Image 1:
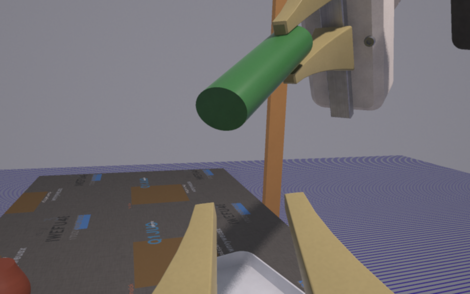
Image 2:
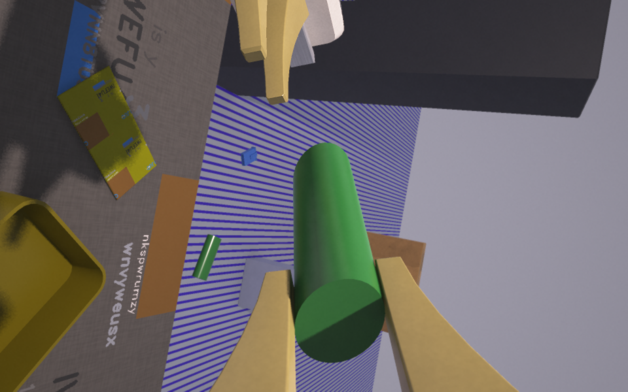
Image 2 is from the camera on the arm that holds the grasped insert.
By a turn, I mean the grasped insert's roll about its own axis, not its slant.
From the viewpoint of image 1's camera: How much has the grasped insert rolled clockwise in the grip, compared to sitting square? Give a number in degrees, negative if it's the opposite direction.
-17.3

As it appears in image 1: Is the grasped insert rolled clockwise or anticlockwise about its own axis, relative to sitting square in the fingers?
Anticlockwise

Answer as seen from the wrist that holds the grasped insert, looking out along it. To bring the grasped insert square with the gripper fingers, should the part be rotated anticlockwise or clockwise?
Anticlockwise

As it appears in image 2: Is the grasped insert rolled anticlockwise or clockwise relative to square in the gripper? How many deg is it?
17.3 deg clockwise

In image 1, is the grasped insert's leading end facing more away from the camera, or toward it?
Toward
